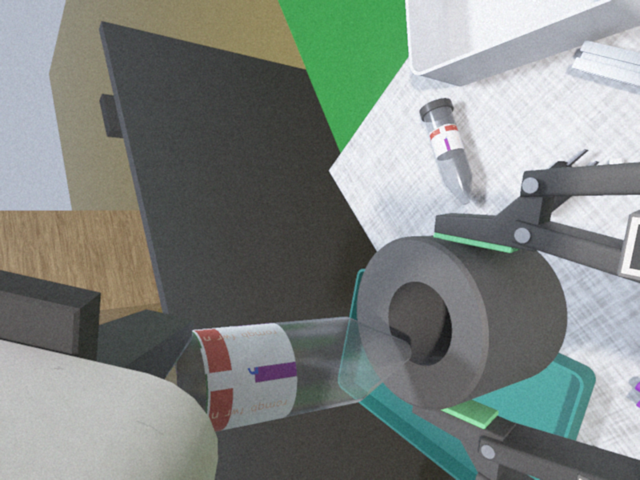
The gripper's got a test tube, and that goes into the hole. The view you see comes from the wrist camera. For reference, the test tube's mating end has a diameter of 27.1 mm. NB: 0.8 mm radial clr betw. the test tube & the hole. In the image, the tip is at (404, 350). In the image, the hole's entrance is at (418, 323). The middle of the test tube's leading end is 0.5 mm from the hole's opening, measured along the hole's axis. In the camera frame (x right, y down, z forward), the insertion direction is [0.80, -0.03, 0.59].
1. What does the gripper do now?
Tilt the test tube's rear end 3.8° down in the image and 4.1° towards the camera, pivoting on its tip. Shift the test tube 8.0 mm up in the image and 8.9 mm towards the camera. Then slide it straight in.
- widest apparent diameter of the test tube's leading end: 20 px
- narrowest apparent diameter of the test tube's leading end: 13 px
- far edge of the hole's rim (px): (389, 330)
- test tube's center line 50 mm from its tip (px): (276, 369)
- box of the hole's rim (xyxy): [388, 281, 452, 365]
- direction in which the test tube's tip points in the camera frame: [0.85, 0.01, 0.52]
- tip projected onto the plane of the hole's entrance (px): (405, 350)
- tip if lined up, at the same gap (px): (417, 323)
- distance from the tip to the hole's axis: 12.0 mm
